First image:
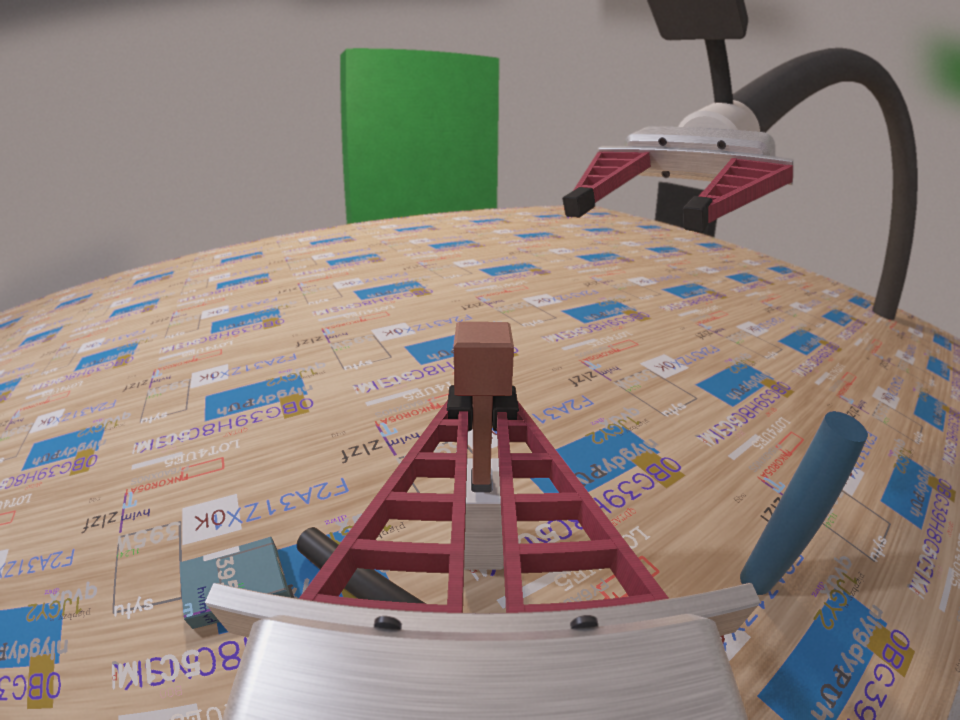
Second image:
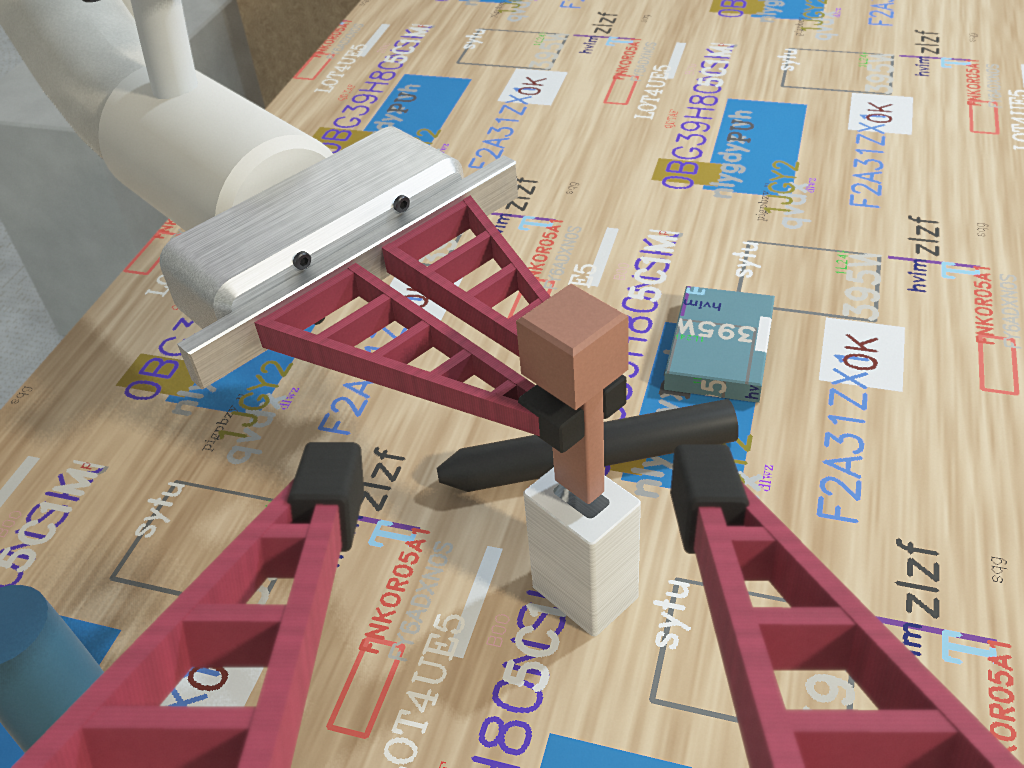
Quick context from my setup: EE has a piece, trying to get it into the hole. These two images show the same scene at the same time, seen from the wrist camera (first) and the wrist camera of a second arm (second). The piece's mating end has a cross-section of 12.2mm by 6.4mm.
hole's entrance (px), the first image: (481,479)
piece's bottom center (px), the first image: (481,474)
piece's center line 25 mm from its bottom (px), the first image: (482,419)
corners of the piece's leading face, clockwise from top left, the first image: (475,464), (487,464), (488,484), (474,484)
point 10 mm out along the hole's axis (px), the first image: (482,459)
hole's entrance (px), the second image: (581,496)
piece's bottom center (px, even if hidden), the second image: (579,486)
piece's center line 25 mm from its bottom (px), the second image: (576,418)
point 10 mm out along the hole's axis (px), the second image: (580,470)
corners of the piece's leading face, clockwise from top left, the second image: (558,481), (571,470), (601,492), (588,503)
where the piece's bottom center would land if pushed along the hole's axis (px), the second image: (579,494)
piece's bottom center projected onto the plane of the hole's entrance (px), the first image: (481,480)
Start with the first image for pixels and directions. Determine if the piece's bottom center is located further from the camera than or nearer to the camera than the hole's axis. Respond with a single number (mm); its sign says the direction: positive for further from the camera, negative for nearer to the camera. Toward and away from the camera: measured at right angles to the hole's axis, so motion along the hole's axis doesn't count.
-0.7
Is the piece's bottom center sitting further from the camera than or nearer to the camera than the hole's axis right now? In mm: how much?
0.7 mm nearer
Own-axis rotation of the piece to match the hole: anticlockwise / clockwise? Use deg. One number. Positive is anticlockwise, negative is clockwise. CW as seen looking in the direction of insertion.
0
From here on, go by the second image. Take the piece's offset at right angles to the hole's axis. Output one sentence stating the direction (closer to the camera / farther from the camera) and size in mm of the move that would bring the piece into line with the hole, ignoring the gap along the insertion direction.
Move it 0.6 mm closer to the camera.
